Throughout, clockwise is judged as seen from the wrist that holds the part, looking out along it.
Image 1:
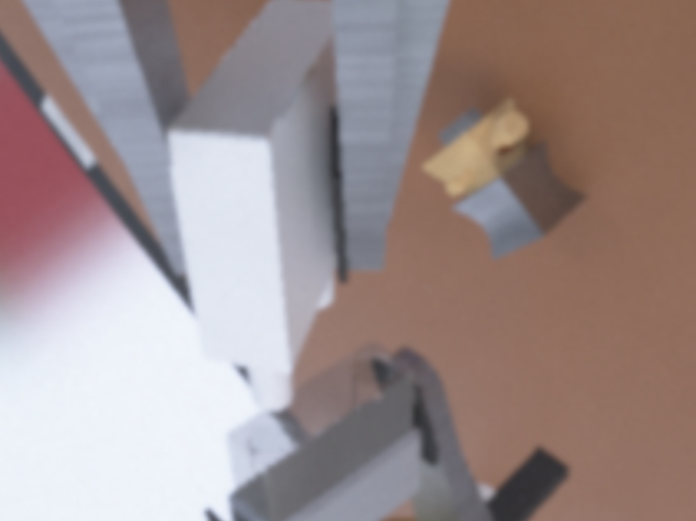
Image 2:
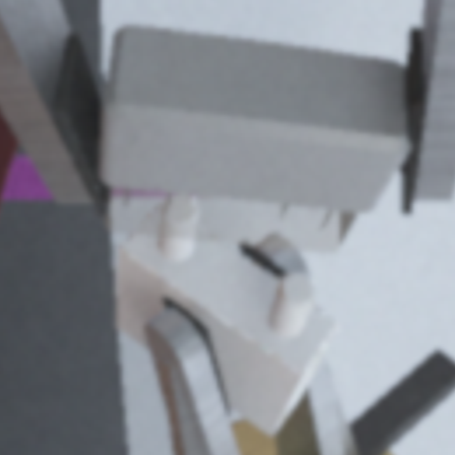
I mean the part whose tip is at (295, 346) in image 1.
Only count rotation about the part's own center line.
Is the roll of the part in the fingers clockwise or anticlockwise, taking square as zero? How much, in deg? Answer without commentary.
clockwise, 14°
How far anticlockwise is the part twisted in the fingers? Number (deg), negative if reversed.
-14
